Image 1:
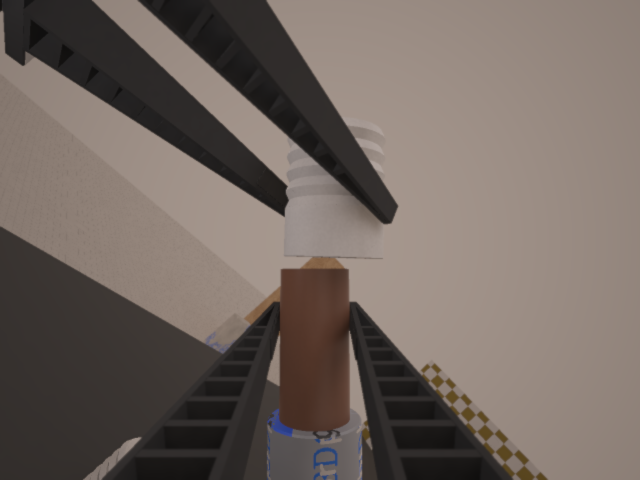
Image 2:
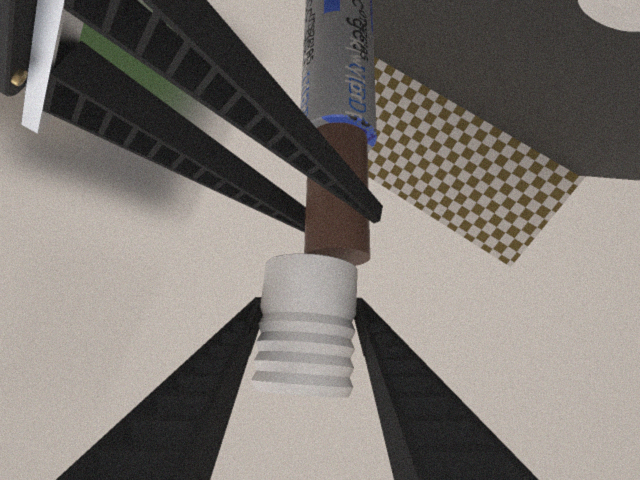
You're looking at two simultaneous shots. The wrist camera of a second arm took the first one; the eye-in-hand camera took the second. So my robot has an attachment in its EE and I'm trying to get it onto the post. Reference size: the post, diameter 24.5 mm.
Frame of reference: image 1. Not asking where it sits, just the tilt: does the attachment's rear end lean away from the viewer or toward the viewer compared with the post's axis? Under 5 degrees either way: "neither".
neither
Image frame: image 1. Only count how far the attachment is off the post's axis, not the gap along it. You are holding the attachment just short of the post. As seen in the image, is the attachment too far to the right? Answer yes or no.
Yes
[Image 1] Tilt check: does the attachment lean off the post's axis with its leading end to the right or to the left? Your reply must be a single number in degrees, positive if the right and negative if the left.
-2
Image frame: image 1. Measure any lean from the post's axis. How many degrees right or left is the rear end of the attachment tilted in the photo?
2° right.
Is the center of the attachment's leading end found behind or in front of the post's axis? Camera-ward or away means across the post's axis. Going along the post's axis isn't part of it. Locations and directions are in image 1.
In front
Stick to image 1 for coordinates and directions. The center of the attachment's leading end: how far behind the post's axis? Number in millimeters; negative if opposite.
-6.7
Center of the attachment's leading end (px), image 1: (333, 257)
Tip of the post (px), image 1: (314, 268)
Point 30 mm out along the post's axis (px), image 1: (314, 186)
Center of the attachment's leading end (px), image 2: (311, 267)
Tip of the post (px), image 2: (337, 258)
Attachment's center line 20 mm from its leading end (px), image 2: (307, 323)
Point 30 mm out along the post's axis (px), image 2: (336, 342)
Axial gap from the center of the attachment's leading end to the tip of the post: 3.7 mm
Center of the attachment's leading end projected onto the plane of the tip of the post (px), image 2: (312, 258)
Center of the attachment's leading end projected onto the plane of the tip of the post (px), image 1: (333, 268)
